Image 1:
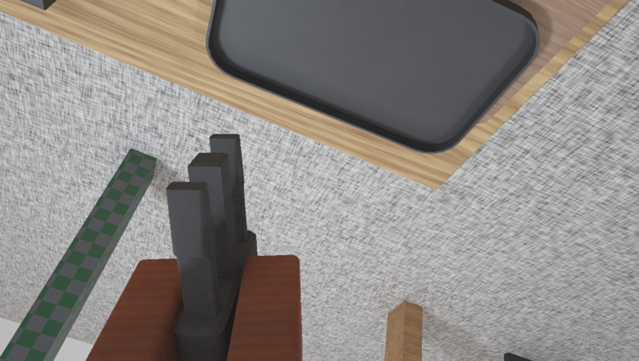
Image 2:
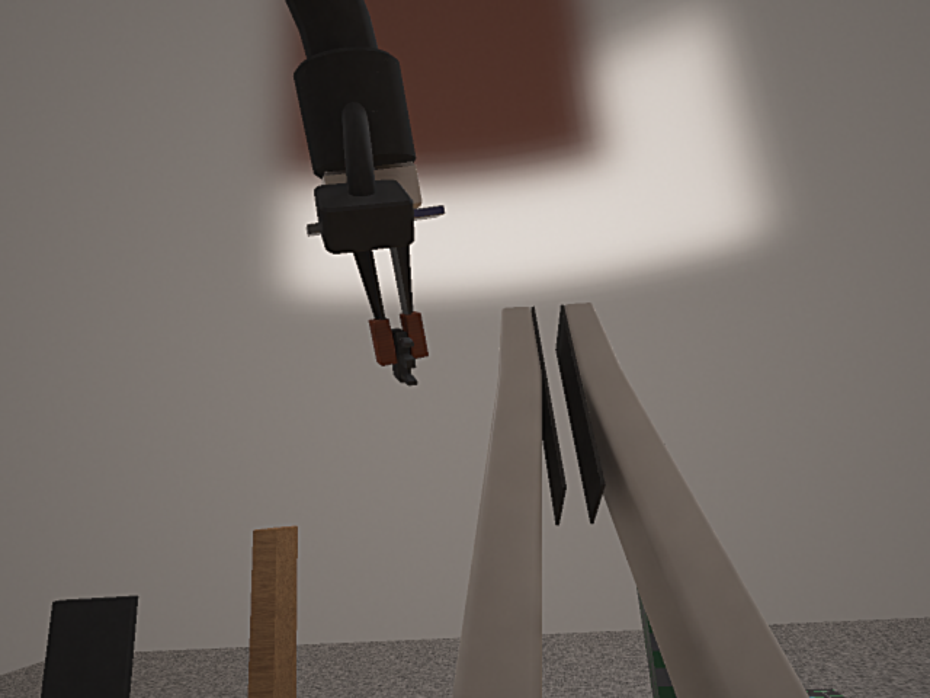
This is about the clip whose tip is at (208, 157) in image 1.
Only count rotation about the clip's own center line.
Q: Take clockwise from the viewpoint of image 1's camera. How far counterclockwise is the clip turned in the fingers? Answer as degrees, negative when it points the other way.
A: -5
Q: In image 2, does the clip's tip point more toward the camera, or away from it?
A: toward
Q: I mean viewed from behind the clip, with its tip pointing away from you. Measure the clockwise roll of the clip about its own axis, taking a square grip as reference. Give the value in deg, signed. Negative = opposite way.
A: -5
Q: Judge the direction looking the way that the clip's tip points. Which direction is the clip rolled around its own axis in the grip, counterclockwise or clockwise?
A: counterclockwise
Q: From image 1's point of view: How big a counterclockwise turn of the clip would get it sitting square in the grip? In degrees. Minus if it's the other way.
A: 5
